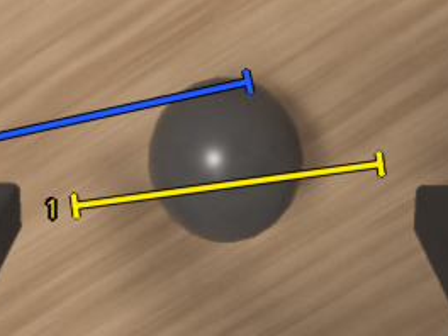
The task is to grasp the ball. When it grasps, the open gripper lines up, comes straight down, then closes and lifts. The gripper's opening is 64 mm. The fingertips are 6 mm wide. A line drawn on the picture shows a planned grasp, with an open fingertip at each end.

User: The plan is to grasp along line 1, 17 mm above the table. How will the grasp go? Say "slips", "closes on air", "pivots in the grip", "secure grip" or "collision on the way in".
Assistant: secure grip
